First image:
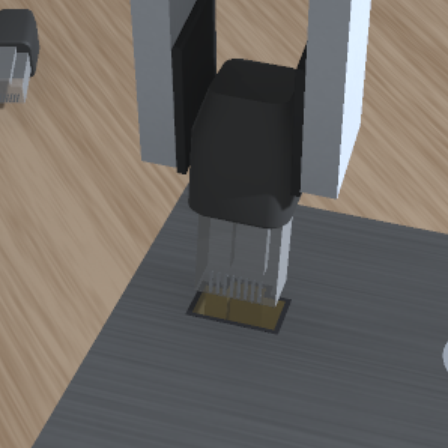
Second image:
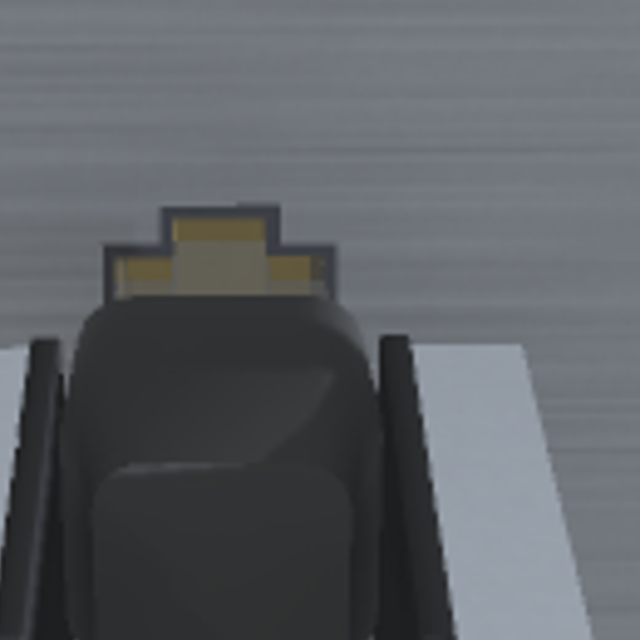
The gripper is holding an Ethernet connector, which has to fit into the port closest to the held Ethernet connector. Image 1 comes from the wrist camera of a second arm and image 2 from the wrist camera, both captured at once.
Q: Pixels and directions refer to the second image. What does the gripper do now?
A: It's lined up and straight, so guide it straight in.
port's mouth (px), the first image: (239, 307)
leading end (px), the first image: (240, 286)
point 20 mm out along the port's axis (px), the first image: (248, 188)
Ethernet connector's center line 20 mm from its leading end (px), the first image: (249, 165)
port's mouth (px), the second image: (220, 314)
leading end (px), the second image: (220, 336)
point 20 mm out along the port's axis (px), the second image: (221, 438)
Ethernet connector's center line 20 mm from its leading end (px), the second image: (221, 468)
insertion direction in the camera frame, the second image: [-0.01, -0.41, 0.91]
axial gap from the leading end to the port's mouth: 3.7 mm
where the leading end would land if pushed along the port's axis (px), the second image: (220, 316)
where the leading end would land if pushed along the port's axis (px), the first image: (239, 307)
